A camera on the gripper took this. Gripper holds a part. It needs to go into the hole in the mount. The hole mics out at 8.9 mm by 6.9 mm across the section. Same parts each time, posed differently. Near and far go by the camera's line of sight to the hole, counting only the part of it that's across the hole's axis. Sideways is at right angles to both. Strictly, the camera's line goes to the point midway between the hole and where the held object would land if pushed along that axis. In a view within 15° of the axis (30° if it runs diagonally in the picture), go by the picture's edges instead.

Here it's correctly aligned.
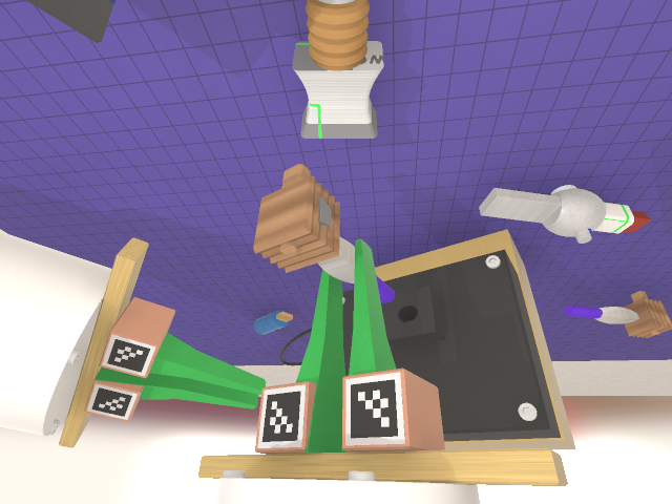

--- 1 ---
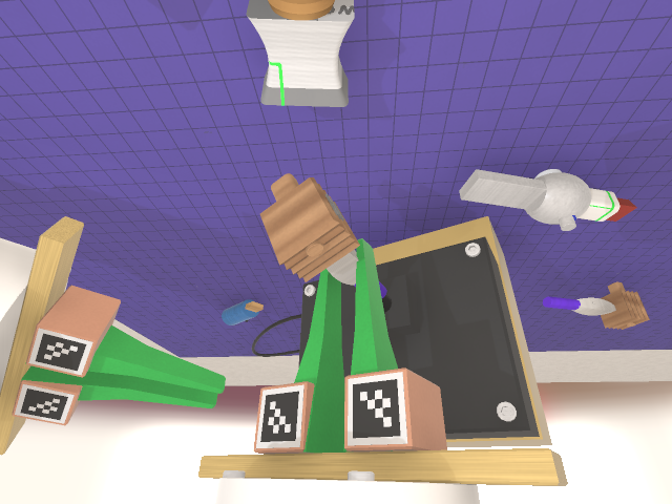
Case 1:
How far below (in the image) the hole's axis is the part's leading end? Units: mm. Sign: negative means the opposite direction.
-2.7
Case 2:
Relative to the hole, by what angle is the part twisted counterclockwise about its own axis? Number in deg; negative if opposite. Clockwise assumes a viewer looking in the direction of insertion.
23.8
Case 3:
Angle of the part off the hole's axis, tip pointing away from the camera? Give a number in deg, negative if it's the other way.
4.8
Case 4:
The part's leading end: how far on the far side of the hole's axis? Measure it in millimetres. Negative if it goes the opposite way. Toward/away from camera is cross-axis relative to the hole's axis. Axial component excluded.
3.5
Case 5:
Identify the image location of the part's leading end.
(378, 293)
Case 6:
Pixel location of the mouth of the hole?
(380, 304)
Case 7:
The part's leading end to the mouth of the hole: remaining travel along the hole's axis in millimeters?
0.9 mm

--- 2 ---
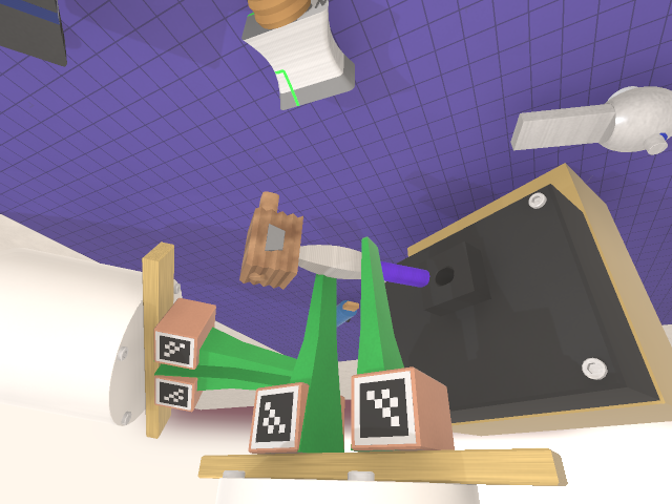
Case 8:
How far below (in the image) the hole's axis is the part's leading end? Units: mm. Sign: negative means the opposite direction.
4.1
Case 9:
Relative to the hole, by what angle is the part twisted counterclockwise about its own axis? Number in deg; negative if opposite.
-9.7
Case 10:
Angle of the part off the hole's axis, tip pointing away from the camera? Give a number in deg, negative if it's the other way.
-13.9
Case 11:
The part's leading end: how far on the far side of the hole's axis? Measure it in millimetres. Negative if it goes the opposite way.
-3.8
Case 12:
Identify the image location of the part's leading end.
(424, 278)
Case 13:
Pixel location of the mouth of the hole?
(443, 276)
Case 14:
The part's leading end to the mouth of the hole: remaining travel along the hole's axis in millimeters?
12.9 mm

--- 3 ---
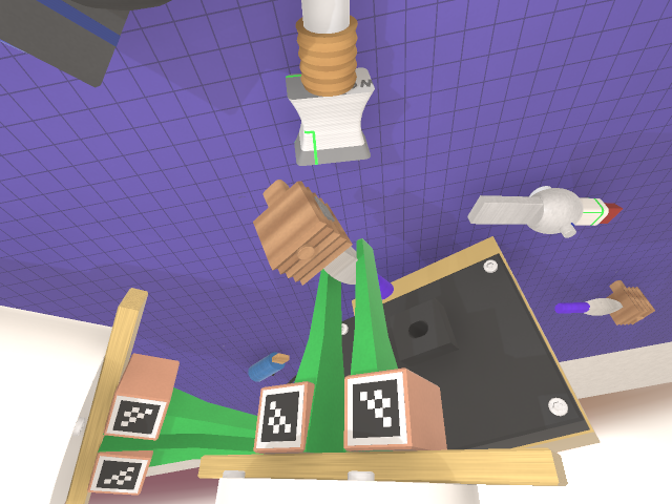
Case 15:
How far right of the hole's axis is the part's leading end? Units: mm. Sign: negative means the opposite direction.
-2.6
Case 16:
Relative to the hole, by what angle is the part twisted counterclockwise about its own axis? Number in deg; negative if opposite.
14.5
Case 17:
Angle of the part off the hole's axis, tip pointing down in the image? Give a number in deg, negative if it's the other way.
-5.2
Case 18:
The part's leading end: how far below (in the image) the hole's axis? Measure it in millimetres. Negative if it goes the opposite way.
-8.7
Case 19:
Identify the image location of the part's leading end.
(385, 291)
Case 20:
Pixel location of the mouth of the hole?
(417, 328)
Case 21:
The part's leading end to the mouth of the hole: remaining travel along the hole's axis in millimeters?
23.6 mm

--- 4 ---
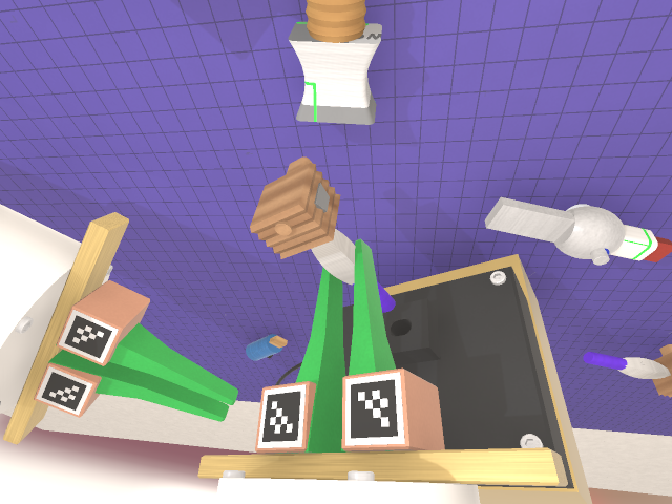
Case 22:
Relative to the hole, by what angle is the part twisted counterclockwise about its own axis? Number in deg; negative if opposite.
0.0
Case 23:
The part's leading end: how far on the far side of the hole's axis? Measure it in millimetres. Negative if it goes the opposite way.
4.3
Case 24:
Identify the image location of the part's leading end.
(386, 305)
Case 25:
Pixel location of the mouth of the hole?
(400, 327)
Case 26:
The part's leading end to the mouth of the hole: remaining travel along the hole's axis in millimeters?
9.4 mm

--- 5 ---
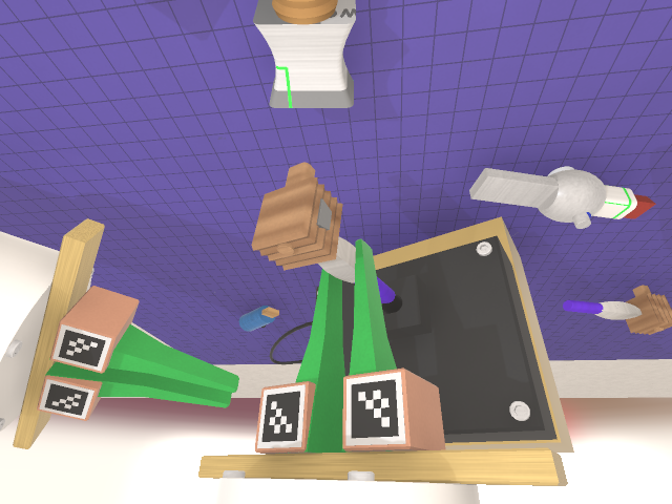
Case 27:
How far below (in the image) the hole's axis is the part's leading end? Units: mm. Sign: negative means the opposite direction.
-1.1
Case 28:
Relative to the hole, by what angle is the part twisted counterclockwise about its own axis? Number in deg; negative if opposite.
-5.9
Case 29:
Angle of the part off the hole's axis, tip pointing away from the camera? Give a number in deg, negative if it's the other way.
0.0
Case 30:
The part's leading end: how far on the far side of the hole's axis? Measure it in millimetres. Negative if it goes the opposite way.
1.4
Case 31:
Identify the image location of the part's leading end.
(386, 296)
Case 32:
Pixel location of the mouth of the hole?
(391, 304)
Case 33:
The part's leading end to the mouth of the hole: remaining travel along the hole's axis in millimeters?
3.9 mm

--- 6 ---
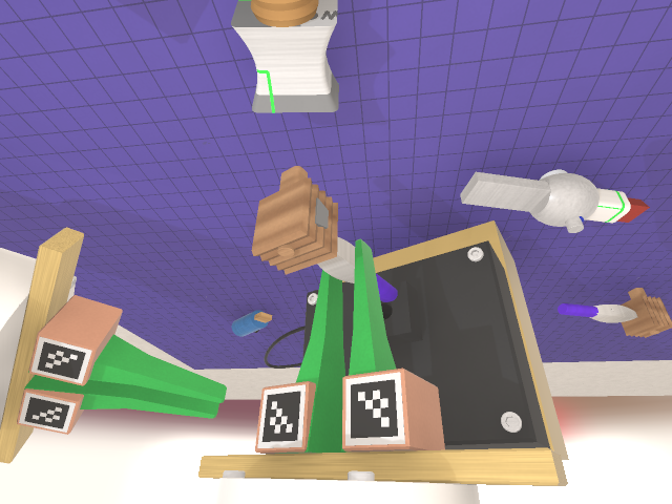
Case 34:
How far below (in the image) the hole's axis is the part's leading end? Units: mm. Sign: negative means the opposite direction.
-6.9
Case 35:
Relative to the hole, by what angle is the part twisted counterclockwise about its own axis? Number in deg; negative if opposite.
-0.4
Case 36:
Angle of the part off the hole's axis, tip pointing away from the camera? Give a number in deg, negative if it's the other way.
-1.0
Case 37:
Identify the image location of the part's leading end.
(389, 295)
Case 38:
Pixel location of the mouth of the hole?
(381, 311)
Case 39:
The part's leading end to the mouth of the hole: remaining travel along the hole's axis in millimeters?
0.3 mm

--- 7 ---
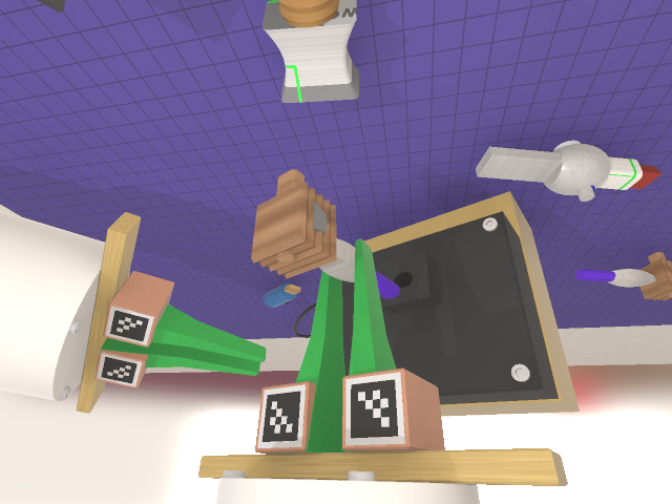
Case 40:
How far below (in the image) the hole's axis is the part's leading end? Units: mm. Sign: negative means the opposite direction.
6.9
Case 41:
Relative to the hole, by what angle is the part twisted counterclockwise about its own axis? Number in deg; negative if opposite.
2.1
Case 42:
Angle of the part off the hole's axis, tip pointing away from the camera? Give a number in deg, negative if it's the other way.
0.0
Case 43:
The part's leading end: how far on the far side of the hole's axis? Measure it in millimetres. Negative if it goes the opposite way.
-6.9
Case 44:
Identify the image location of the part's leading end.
(391, 292)
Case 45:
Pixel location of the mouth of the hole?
(402, 279)
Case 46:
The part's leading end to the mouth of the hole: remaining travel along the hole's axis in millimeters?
11.4 mm
